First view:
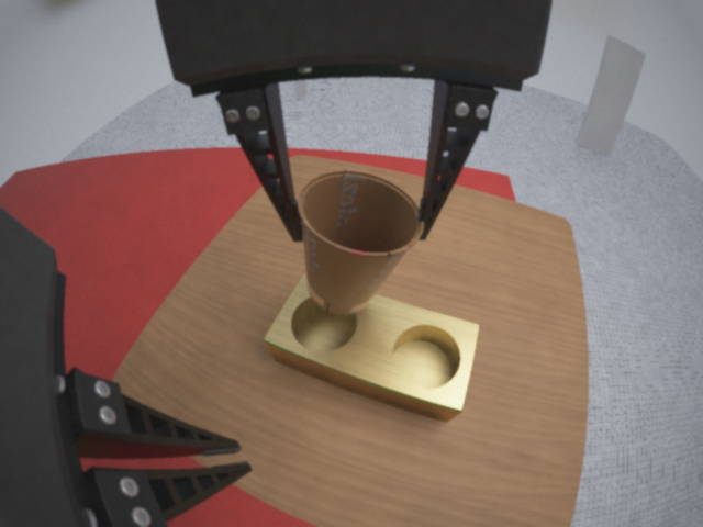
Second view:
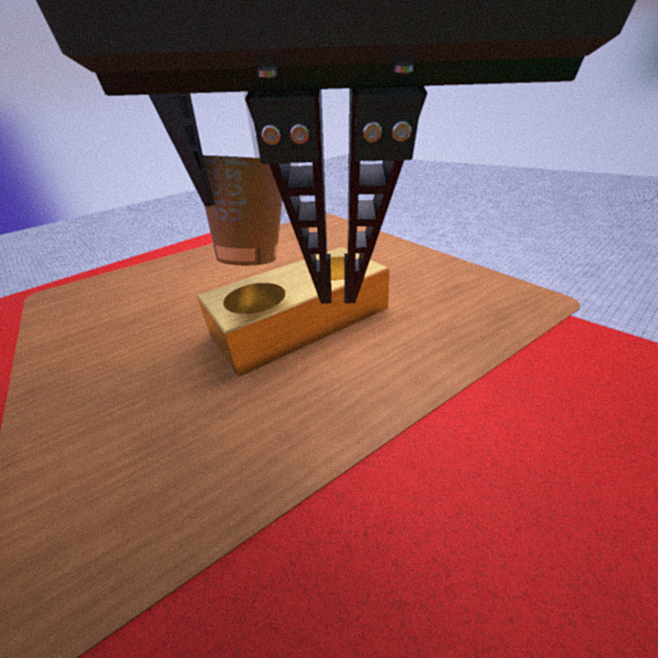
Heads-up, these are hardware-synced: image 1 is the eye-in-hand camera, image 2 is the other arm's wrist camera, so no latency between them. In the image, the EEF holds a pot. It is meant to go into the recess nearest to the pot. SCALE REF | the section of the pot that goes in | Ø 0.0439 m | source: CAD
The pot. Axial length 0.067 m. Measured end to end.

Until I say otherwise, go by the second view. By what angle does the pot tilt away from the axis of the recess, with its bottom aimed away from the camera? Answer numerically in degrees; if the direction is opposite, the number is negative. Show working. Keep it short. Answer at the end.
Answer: If it were straight, the pot would be seen about 69° from end-on
It's seen about 77° from end-on
Its back end leans 77 - 69 = 8° away from the camera, so its bottom points towards the camera
Answer: -8
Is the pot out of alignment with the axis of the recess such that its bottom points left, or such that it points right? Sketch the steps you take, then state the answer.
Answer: Bottom at (246, 258)
50 mm back along its center line: (242, 186)
If it were straight, that would be at (230, 188)
The difference has a component of 12.5 px right
At about 1.5 px/mm, that's 12.5 / 1.5 = 8.3 mm
Its back end leans asin(8.3 / 50) = 10° that way, so its bottom points left
Answer: Left
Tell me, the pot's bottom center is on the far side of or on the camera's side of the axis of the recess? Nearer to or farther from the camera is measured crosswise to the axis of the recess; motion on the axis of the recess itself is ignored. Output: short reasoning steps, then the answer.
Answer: The second view: bottom at (246, 258), recess at (254, 297)
The first view: bottom at (340, 285), recess at (323, 321)
Let g be the gap along the axis, d the offset away from the second view's camera, and s the offset to the right in the second view
s ≈ 1.0 mm
In the second view it looks 29.3 mm out along the axis: 0.89 g + 0.46 d = 29.3
In the first view it looks 15.5 mm across the axis (right is positive): 0.8 d + 0.6 s = 15.5
Solving: g = 23.3 mm, d = 18.6 mm
Answer: Far side
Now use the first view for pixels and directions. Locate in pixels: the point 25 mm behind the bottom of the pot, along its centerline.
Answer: (347, 261)
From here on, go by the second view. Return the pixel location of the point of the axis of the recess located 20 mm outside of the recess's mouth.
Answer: (248, 272)
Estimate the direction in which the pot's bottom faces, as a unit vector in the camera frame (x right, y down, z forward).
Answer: [-0.04, 0.91, 0.42]
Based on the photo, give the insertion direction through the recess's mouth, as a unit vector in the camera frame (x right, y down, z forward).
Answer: [0.08, 0.82, 0.57]
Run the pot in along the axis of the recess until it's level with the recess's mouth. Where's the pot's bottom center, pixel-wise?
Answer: (253, 286)
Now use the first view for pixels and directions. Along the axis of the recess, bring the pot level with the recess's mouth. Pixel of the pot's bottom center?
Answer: (342, 304)
